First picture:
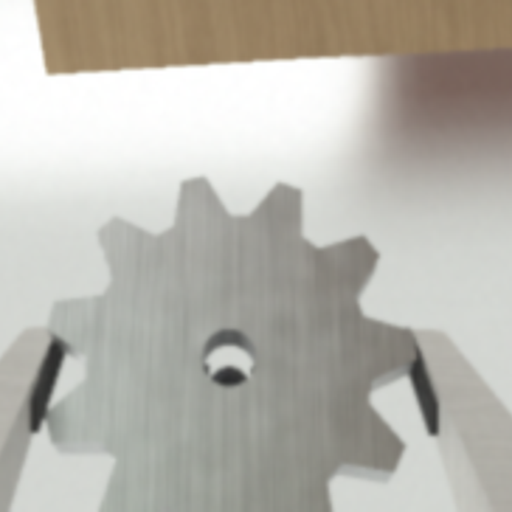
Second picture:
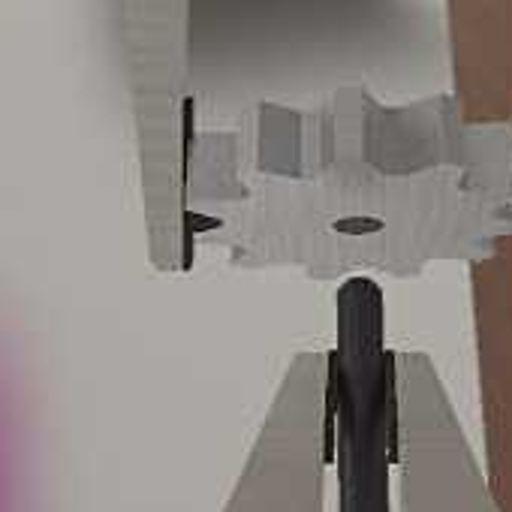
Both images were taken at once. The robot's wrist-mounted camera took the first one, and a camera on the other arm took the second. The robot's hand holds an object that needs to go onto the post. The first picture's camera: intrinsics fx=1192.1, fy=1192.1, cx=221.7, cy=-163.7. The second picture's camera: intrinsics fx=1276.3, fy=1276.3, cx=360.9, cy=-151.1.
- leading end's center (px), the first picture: (229, 373)
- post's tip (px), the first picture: (229, 387)
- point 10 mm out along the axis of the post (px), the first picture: (229, 372)
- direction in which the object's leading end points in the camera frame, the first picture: [0.01, 0.58, 0.81]
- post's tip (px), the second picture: (359, 280)
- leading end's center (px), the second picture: (358, 225)
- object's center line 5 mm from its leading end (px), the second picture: (357, 192)
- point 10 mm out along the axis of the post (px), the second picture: (358, 211)
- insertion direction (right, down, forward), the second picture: [0.02, 0.81, -0.59]
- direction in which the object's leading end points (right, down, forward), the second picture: [0.02, 0.81, -0.59]
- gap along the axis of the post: 8.0 mm
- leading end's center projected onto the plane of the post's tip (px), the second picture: (359, 280)
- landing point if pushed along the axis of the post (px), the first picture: (229, 384)

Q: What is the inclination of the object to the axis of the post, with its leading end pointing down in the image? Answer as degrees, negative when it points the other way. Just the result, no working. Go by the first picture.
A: 0

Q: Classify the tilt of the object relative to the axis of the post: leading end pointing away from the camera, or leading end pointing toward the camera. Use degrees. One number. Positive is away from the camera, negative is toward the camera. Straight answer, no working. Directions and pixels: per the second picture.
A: 0

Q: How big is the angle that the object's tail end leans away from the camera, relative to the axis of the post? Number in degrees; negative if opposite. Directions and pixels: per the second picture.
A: 0
